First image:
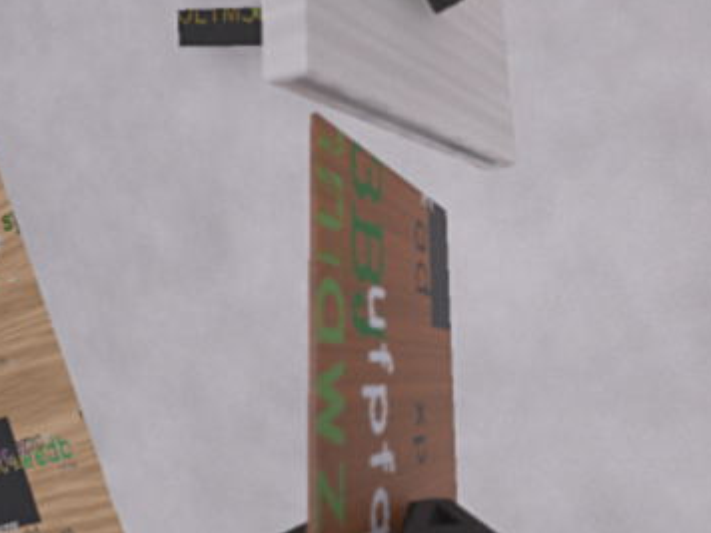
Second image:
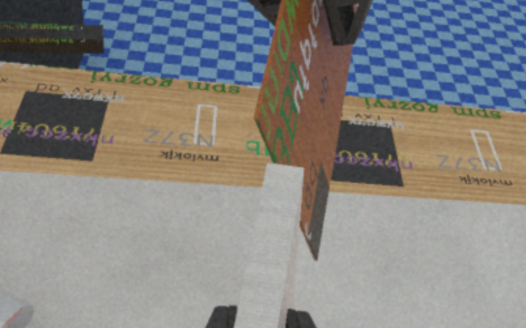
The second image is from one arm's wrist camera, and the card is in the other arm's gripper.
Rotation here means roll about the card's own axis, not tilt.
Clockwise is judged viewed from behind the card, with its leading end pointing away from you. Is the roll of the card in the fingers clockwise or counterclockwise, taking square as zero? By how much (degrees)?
Counterclockwise, 6.4°
